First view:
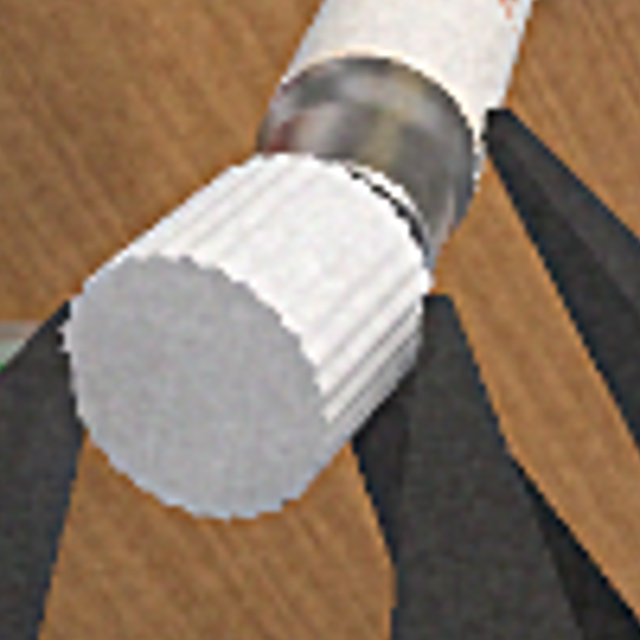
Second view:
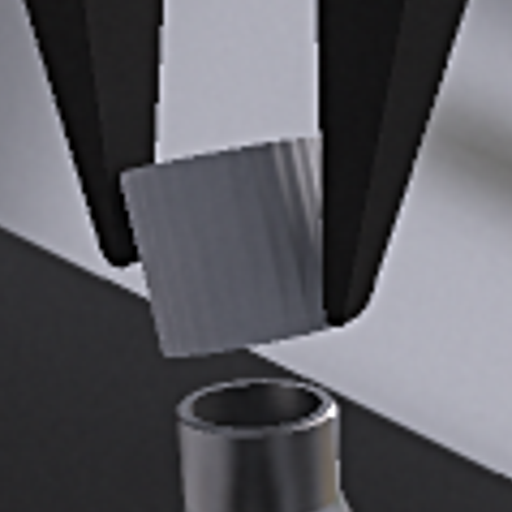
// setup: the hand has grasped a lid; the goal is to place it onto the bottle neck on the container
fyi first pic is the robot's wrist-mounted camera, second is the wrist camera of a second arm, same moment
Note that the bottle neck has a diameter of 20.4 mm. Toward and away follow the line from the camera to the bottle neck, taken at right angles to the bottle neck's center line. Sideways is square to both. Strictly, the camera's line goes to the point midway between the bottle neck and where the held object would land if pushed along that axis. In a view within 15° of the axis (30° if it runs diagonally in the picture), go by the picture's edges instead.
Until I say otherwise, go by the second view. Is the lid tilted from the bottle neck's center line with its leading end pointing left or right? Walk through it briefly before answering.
Leading end at [262, 335]
20 mm back along its center line: [225, 170]
If it were straight, that would be at [250, 170]
The difference has a component of 25.6 px left
At about 8.46 px/mm, that's 25.6 / 8.46 = 3.0 mm
Its back end leans asin(3.0 / 20) = 9° that way, so its leading end points right
So: right

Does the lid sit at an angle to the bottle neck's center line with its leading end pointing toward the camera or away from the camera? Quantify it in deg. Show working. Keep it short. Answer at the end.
If it were straight, the lid would be seen about 74° from end-on
It's seen about 85° from end-on
Its back end leans 85 - 74 = 11° away from the camera, so its leading end points toward the camera
So: toward, 11°
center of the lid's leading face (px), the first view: [309, 279]
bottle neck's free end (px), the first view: [329, 254]
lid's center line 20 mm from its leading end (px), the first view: [201, 380]
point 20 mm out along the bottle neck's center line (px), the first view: [281, 371]
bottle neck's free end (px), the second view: [256, 404]
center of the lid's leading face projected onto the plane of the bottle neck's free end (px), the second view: [266, 398]
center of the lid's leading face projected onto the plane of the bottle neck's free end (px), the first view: [328, 233]

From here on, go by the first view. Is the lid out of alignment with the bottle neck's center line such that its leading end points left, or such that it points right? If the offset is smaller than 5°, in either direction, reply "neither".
right

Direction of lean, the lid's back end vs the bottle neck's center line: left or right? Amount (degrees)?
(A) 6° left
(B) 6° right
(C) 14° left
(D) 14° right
C
